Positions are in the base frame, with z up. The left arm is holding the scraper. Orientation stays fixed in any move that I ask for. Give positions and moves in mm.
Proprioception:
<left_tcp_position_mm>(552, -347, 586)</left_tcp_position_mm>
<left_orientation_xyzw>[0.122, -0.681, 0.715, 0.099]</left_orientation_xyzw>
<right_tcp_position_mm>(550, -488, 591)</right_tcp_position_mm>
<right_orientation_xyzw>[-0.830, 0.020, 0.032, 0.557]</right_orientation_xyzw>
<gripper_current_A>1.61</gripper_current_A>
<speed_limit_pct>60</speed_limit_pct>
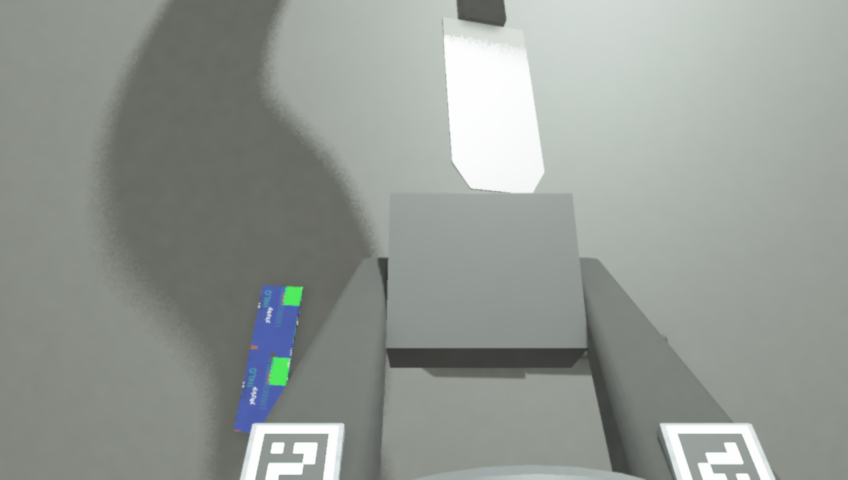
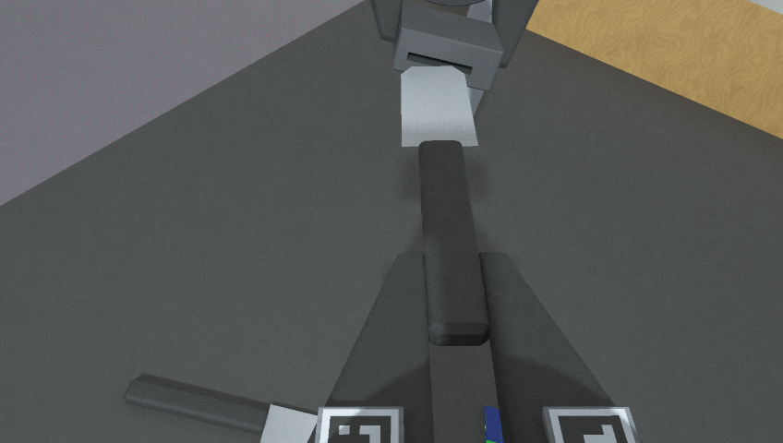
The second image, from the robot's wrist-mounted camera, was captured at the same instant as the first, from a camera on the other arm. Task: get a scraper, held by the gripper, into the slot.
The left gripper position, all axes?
(552, -347, 586)
